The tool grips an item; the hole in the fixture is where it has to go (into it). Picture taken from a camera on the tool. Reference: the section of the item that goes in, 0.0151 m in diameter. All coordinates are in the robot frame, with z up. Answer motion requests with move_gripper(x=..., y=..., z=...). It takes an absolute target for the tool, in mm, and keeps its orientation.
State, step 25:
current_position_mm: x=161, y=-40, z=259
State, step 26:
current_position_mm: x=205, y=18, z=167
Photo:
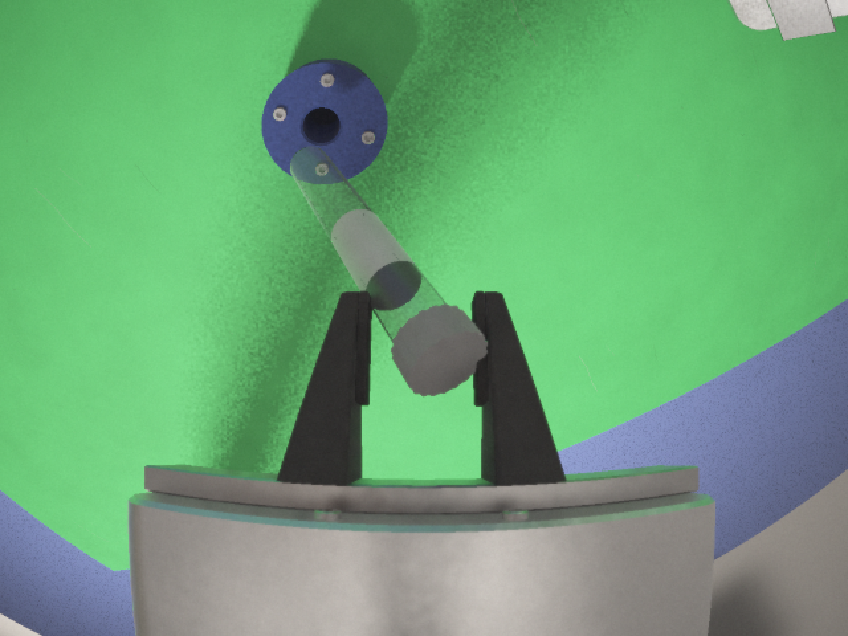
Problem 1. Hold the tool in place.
move_gripper(x=205, y=18, z=167)
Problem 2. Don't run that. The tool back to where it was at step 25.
move_gripper(x=161, y=-40, z=259)
